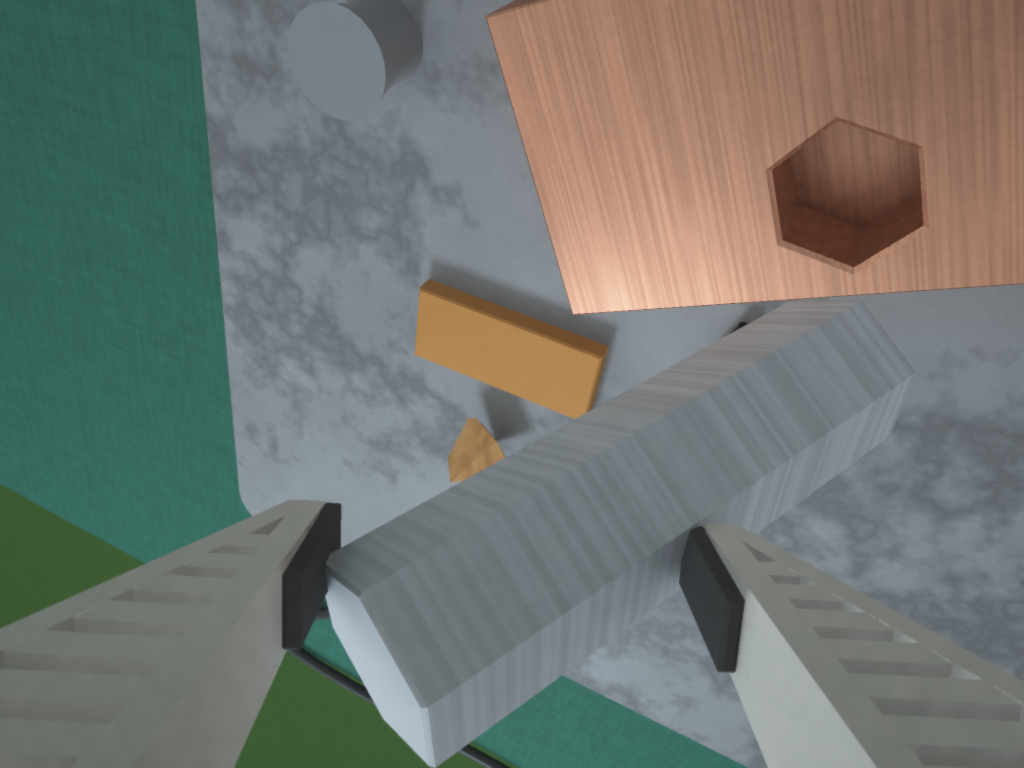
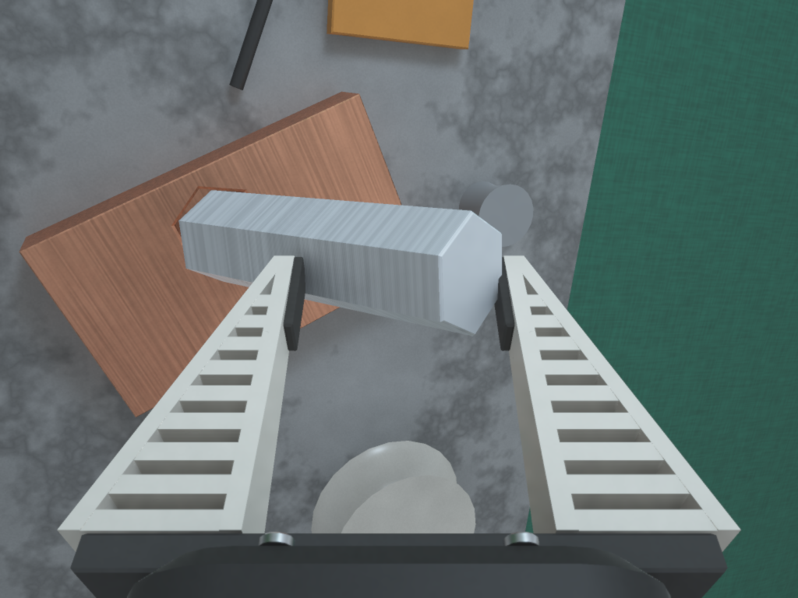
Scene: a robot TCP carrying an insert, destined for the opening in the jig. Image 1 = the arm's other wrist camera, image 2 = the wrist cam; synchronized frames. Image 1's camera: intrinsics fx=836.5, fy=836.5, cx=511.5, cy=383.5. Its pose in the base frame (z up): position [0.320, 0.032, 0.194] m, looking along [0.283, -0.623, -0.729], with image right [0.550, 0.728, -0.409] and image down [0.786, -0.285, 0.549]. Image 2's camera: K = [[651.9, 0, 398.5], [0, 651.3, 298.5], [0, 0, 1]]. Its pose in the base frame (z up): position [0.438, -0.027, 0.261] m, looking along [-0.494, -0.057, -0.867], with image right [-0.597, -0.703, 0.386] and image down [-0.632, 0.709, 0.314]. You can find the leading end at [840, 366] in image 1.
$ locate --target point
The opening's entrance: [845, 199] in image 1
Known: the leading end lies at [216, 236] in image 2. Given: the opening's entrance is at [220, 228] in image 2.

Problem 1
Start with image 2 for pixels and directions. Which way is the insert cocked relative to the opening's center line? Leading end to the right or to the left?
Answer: Left
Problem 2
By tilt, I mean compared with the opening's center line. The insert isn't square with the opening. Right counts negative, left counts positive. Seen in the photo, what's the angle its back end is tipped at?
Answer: -28°
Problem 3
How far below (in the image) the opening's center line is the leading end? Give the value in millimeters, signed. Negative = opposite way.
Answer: -9
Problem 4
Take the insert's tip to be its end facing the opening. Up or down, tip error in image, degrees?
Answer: Down 4°
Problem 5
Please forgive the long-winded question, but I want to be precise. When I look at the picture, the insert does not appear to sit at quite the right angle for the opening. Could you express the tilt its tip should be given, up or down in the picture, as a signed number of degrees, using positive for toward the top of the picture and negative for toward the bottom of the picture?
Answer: +4°
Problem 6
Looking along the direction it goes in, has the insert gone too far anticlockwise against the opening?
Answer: No
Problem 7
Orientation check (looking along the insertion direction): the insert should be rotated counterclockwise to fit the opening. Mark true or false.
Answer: True
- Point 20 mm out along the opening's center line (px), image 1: [832, 241]
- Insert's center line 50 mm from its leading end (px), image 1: [619, 506]
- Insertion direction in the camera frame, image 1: [0.41, -0.55, 0.73]
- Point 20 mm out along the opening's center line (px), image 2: [229, 241]
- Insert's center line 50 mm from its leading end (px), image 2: [339, 255]
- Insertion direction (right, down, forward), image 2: [-0.39, -0.31, 0.87]
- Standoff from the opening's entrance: 47 mm
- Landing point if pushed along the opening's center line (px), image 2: [197, 206]
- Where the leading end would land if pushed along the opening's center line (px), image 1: [868, 245]
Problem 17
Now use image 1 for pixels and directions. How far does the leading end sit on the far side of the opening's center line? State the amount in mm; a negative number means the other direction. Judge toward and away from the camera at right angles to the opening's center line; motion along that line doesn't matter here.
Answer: 9
